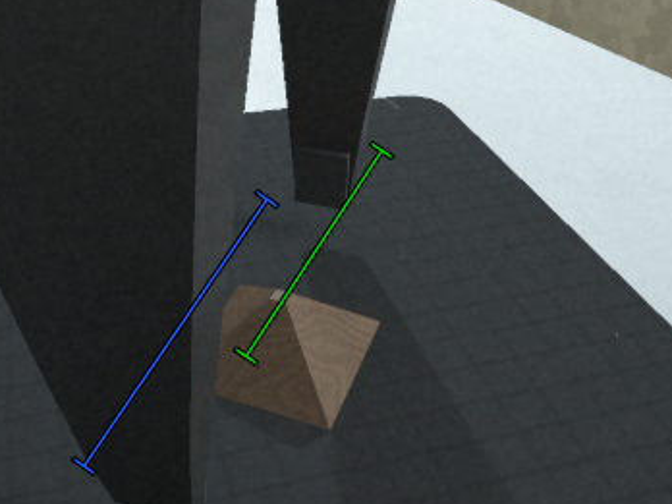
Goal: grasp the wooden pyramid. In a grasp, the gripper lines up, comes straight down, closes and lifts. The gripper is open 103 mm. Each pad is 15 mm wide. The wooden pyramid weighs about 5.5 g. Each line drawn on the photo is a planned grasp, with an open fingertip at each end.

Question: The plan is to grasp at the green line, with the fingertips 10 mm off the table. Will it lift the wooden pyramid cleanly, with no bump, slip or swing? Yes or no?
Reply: No
